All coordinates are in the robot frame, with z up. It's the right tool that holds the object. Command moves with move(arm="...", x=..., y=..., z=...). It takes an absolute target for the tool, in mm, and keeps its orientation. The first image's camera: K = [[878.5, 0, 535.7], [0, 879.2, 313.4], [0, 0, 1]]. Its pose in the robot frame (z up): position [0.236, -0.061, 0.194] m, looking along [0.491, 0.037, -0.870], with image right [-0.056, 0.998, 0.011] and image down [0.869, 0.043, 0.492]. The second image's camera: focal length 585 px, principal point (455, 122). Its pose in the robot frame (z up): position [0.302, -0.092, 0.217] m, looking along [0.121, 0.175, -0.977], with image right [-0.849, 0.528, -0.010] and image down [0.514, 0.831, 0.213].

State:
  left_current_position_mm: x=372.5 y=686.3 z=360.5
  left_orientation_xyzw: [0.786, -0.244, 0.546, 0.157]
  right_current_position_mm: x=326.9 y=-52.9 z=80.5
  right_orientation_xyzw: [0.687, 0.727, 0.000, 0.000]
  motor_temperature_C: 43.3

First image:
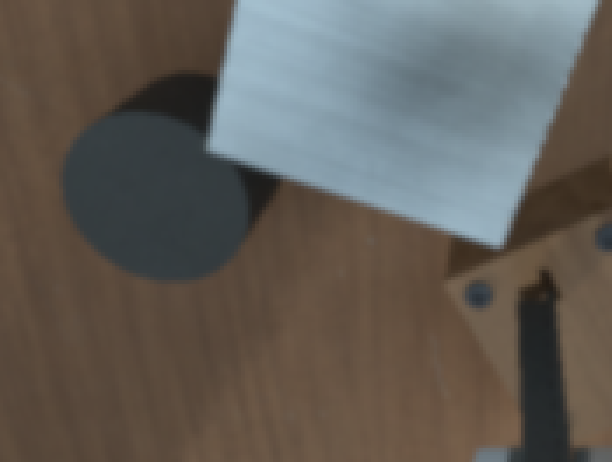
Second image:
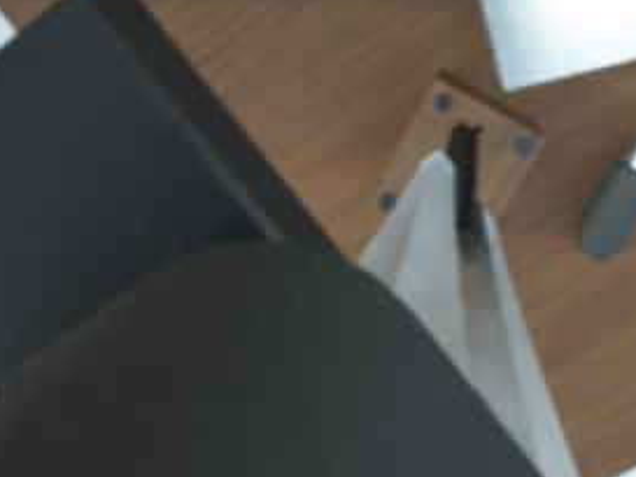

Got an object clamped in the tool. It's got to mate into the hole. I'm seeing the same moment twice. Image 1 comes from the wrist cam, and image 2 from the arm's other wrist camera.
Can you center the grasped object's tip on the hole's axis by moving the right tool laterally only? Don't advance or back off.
move(arm="right", x=325.3, y=-52.4, z=80.5)

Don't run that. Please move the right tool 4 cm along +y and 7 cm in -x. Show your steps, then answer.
Now at x=326.9 y=-52.9 z=80.5
Move by x=-70.0 y=40.0 z=0.0
x: 326.9 - 70.0 = 256.9
y: -52.9 + 40.0 = -12.9
z: 80.5 + 0.0 = 80.5
Answer: move(arm="right", x=256.9, y=-12.9, z=80.5)
